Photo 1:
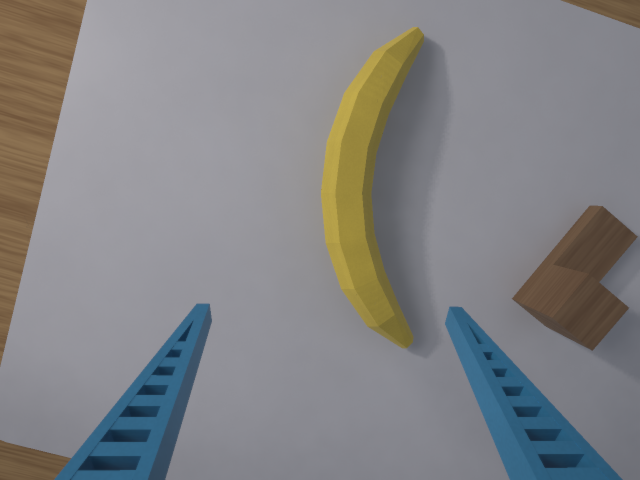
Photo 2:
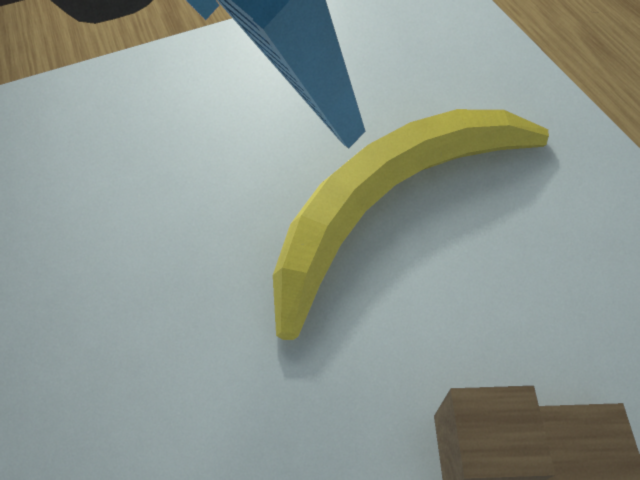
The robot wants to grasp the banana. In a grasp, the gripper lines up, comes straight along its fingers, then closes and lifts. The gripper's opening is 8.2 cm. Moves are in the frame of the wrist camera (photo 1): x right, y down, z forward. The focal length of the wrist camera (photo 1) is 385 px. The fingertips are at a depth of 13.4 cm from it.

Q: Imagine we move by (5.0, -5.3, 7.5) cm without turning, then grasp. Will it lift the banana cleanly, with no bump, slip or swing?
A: No
